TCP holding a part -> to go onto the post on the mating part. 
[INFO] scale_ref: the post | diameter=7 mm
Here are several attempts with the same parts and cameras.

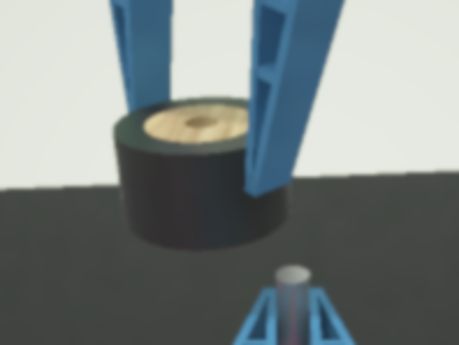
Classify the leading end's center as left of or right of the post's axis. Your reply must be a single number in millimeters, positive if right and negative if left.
-17.1

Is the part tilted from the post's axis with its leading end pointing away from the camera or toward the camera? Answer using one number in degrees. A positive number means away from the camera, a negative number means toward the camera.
-1
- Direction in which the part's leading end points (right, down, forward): [0.03, 0.88, 0.48]

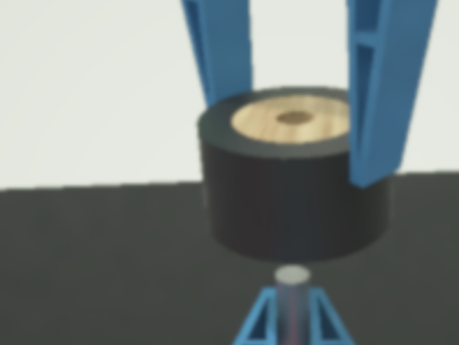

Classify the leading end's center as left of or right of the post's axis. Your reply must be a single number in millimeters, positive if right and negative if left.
1.4

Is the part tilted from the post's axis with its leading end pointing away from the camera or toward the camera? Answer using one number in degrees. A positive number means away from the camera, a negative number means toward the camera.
1
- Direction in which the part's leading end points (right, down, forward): [0.04, 0.86, 0.52]

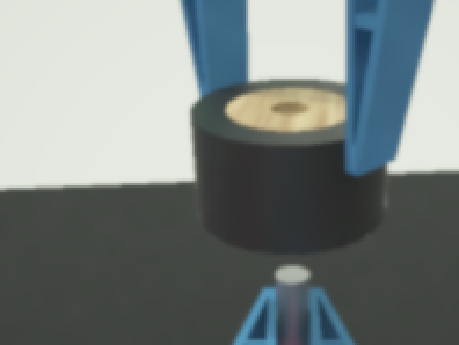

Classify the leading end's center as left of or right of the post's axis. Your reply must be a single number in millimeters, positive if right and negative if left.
0.0

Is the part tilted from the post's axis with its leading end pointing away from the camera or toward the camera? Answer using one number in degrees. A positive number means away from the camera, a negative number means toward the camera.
0
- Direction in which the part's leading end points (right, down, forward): [0.01, 0.87, 0.50]

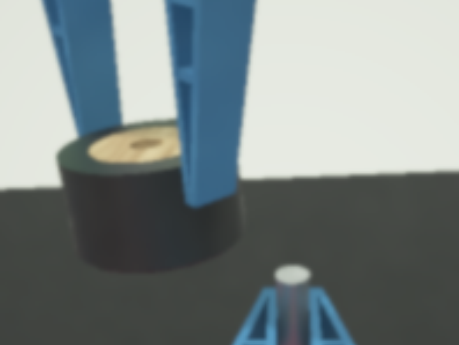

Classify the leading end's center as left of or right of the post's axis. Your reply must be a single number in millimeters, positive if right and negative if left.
-26.8

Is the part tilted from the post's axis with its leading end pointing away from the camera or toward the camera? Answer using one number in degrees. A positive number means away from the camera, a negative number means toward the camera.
-4
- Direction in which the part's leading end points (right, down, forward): [0.08, 0.90, 0.43]

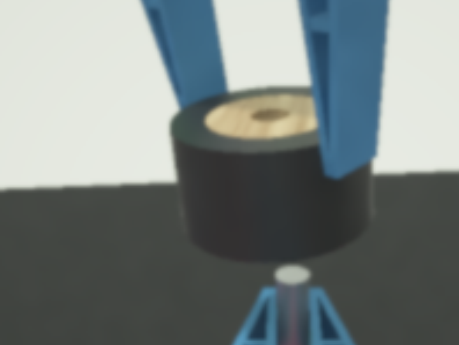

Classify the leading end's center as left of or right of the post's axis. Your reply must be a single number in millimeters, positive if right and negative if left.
-2.6

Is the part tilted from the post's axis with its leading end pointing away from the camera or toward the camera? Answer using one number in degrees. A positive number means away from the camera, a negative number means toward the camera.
-1
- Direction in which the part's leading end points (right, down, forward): [0.07, 0.87, 0.48]
